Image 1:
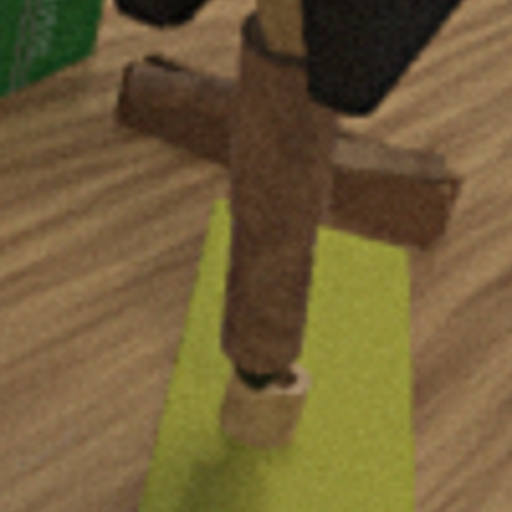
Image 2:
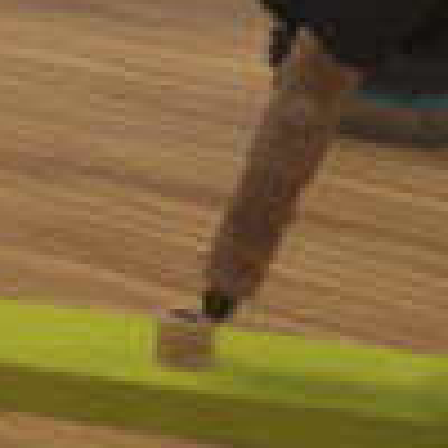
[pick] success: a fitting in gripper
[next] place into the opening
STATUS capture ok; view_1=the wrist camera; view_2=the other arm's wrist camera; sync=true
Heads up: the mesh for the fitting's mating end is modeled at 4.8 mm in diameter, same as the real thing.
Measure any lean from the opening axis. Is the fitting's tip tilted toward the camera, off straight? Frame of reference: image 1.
No.
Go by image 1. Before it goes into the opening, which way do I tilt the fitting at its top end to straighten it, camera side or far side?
Far side
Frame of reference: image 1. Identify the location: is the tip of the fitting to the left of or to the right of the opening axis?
Left
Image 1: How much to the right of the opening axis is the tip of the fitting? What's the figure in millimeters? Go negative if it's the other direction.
-1.2
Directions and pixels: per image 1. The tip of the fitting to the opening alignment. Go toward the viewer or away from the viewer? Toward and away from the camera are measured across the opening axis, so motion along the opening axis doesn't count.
Away
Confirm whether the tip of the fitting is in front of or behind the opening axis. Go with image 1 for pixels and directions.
In front
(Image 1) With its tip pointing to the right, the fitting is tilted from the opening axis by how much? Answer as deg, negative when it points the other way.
7
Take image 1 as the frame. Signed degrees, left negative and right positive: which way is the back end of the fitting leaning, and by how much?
-7°
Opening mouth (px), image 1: x=272, y=372
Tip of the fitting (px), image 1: x=256, y=380
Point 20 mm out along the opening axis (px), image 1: x=327, y=191
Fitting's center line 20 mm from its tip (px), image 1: x=274, y=228
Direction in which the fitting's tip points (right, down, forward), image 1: [-0.09, 0.64, 0.77]
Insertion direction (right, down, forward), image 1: [-0.26, 0.82, 0.51]
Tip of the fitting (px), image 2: x=213, y=316
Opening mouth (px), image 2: x=187, y=314
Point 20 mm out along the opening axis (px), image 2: x=198, y=164
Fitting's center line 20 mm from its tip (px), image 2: x=271, y=186
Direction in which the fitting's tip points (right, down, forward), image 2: [-0.33, 0.84, 0.42]
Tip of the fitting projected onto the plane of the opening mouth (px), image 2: x=212, y=321
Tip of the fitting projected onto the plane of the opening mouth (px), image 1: x=255, y=385
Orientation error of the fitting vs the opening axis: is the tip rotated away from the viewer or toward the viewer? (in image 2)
Away
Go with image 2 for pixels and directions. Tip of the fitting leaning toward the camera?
No
